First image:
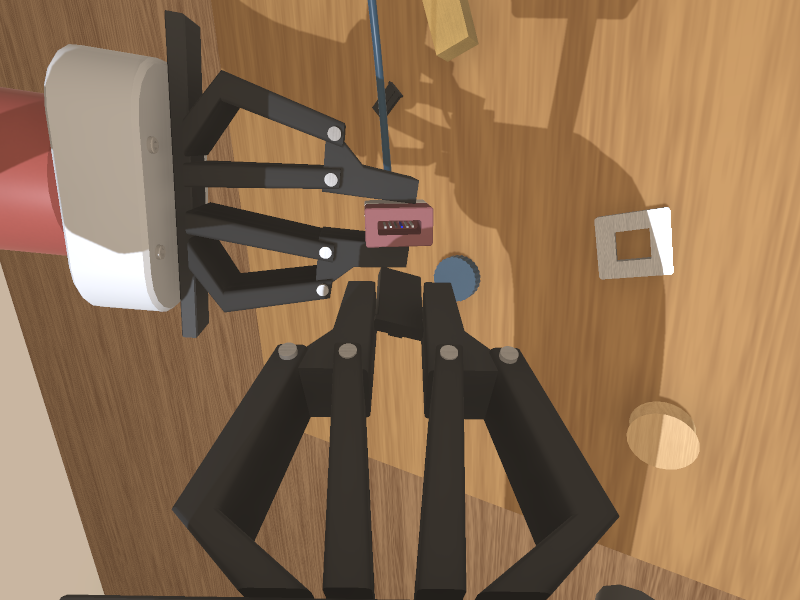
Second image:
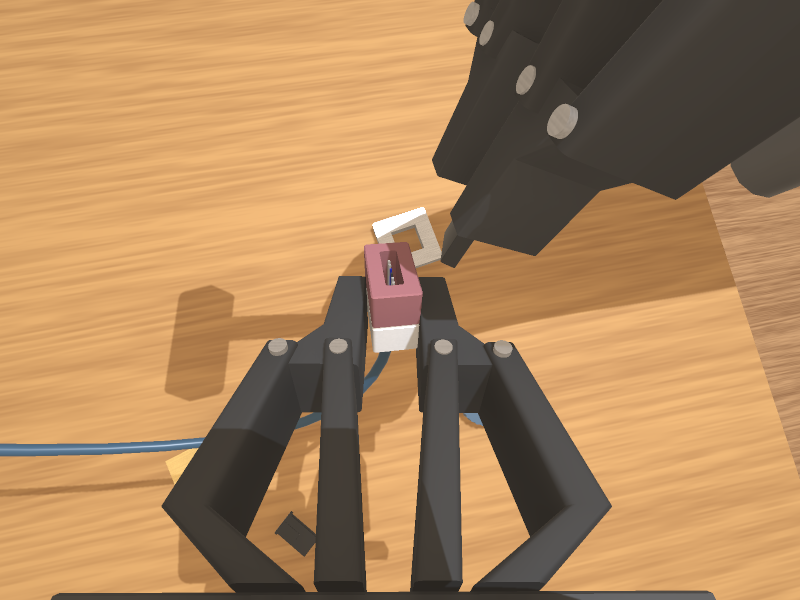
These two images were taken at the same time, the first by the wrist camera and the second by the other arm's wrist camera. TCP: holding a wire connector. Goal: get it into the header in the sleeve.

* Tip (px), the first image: (399, 275)
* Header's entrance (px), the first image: (399, 227)
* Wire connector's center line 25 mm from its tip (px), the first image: (398, 325)
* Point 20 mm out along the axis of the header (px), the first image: (405, 239)
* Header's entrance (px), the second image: (391, 267)
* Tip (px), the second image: (449, 250)
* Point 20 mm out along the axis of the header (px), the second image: (392, 205)
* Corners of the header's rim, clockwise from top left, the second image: (379, 251), (396, 250), (404, 284), (385, 285)
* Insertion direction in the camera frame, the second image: [-0.02, 0.72, 0.69]
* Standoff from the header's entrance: 5 mm
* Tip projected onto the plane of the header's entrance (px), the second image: (447, 264)
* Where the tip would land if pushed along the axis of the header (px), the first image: (398, 271)
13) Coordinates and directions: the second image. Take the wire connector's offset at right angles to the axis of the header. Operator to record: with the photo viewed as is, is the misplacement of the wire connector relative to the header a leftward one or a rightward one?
Rightward
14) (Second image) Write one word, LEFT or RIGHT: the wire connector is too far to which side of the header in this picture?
RIGHT
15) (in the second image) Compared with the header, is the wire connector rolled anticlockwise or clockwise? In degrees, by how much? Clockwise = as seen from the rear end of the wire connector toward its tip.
Clockwise, 18 degrees
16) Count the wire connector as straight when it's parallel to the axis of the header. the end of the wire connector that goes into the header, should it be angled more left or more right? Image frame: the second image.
right
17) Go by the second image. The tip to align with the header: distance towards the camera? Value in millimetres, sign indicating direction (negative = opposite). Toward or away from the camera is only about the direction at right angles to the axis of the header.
3
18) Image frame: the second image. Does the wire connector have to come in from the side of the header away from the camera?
Yes
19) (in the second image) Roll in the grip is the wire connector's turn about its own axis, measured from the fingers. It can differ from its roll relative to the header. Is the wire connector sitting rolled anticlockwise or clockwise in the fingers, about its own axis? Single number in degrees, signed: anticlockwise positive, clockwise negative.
-18
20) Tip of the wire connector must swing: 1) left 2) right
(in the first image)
1
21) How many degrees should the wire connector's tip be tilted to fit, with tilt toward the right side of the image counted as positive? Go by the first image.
-5°
